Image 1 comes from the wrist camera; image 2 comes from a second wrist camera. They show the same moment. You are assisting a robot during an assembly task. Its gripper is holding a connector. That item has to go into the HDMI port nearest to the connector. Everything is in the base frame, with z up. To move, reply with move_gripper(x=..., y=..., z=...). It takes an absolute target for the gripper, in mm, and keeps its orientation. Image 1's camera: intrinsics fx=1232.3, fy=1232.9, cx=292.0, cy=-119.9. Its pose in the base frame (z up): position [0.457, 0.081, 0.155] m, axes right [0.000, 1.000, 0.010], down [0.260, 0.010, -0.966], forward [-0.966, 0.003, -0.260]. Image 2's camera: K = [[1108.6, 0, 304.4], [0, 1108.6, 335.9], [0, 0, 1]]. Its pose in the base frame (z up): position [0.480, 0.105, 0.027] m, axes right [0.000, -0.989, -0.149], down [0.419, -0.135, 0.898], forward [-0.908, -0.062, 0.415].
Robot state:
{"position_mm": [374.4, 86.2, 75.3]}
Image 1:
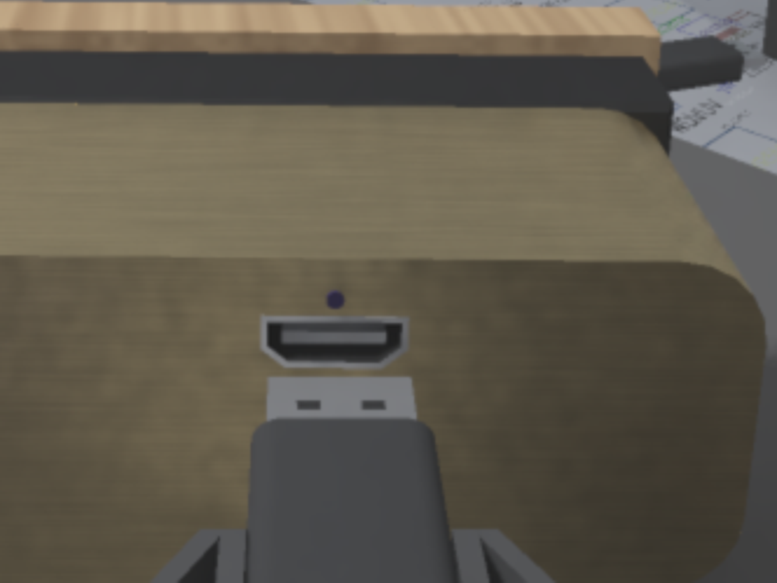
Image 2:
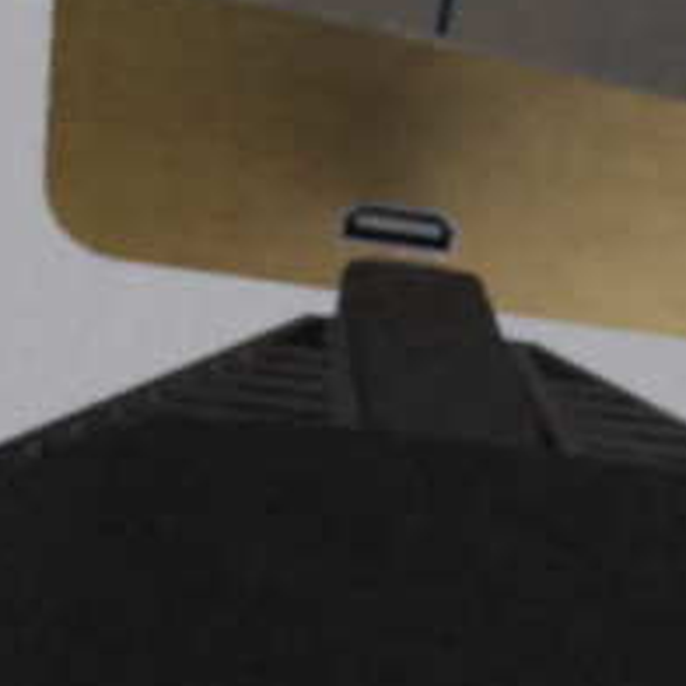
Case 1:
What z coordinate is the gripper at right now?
75.3 mm

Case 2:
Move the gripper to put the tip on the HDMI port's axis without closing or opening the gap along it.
move_gripper(x=374.4, y=86.1, z=73.2)
